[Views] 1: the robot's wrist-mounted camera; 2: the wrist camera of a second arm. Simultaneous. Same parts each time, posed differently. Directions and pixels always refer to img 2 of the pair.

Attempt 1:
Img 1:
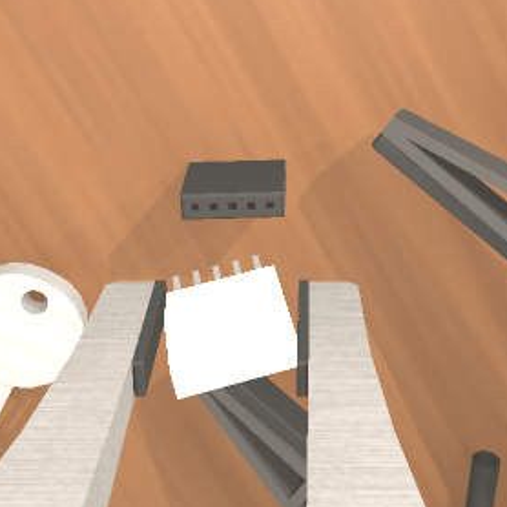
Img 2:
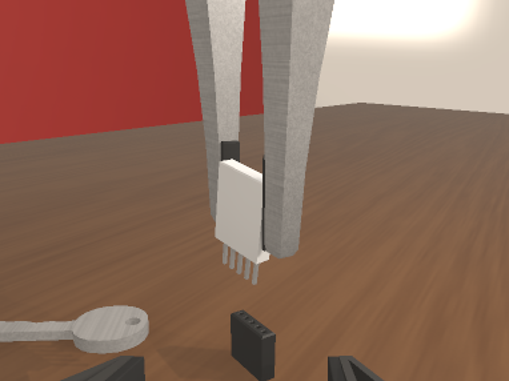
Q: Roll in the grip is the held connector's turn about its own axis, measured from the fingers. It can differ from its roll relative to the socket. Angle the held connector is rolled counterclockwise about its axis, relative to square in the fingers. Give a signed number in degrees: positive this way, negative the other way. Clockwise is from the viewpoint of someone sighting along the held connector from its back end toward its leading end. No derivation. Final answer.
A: +11
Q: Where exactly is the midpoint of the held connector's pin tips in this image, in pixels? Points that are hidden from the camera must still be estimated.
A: (239, 273)

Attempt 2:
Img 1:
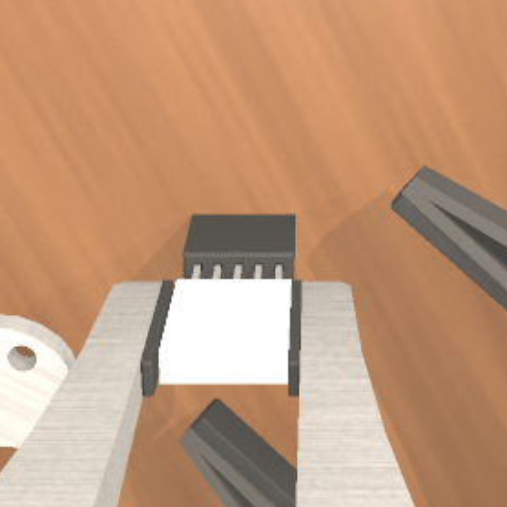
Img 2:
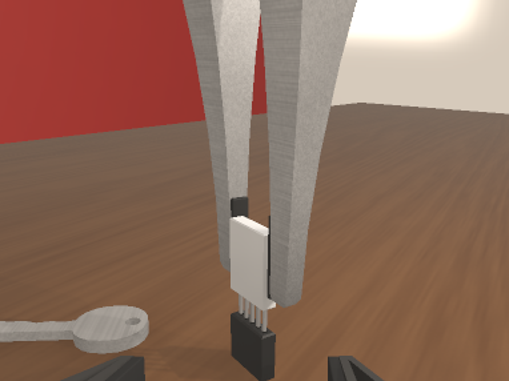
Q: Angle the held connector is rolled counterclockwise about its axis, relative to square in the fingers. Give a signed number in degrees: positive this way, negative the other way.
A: 0
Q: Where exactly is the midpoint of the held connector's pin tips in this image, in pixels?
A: (252, 321)

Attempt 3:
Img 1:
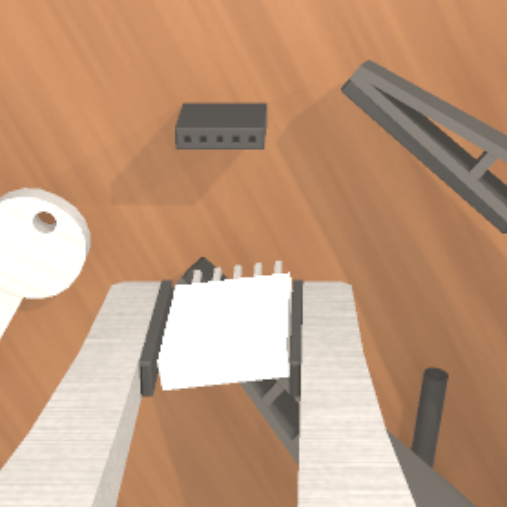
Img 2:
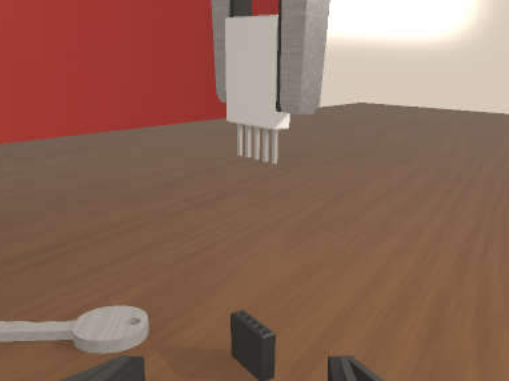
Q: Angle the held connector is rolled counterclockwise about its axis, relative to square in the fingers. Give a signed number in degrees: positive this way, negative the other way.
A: +7
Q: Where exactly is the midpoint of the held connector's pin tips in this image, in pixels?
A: (256, 159)

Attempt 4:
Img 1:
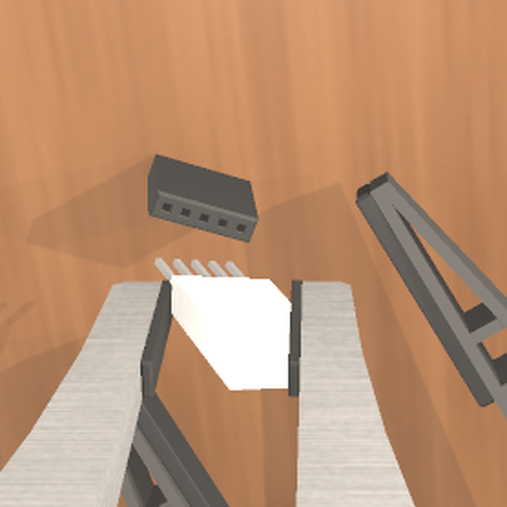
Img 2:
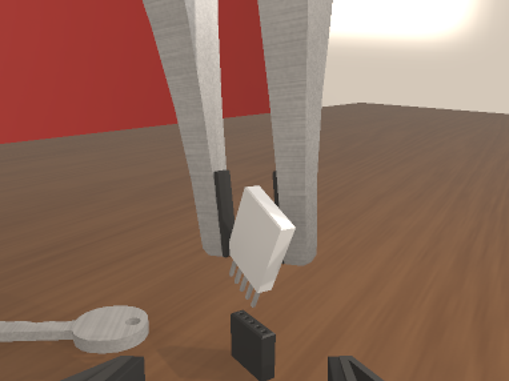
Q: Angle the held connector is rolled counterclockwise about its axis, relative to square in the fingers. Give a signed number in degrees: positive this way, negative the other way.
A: -23
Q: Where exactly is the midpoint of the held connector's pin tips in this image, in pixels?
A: (241, 290)

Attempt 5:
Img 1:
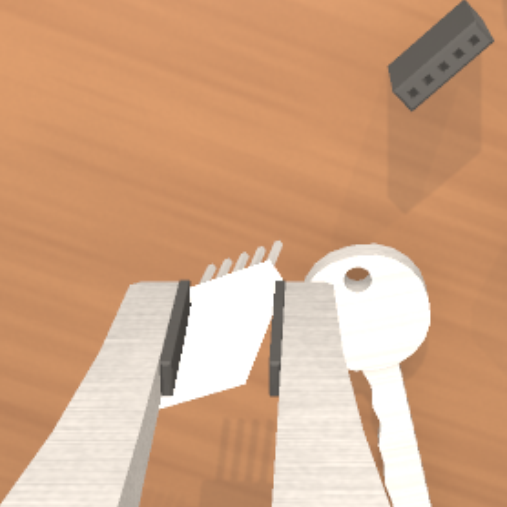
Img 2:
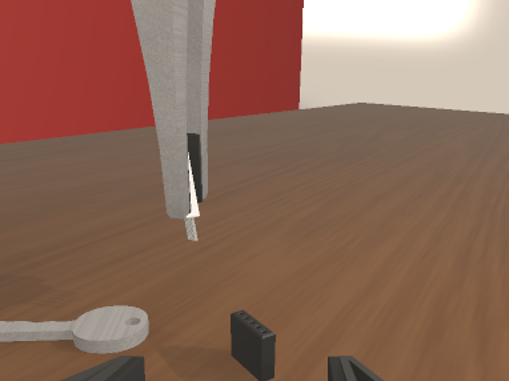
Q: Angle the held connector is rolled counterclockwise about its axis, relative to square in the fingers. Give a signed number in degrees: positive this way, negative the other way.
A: +31
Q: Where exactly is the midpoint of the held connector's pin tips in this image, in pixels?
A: (192, 240)
